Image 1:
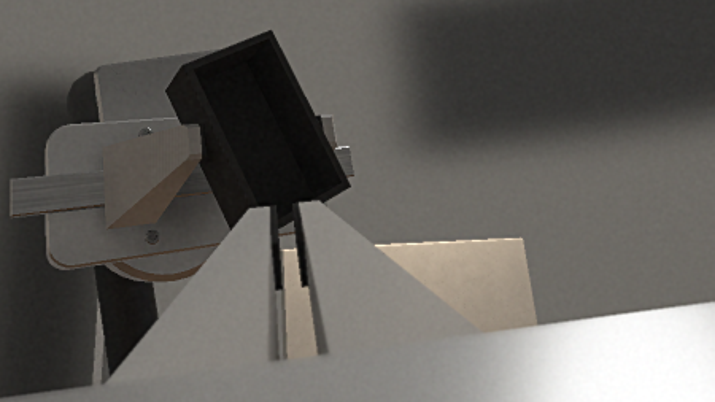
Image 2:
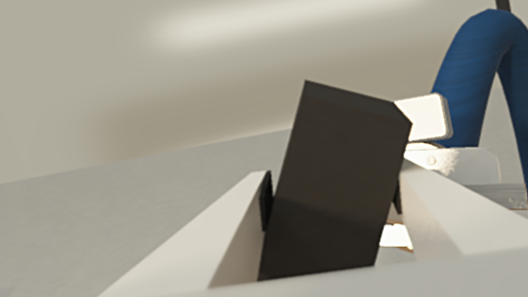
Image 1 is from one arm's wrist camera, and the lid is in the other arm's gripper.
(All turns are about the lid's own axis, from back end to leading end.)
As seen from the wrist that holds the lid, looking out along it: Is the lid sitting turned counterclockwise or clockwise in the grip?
Clockwise
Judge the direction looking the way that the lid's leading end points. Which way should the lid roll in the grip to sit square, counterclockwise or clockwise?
Counterclockwise
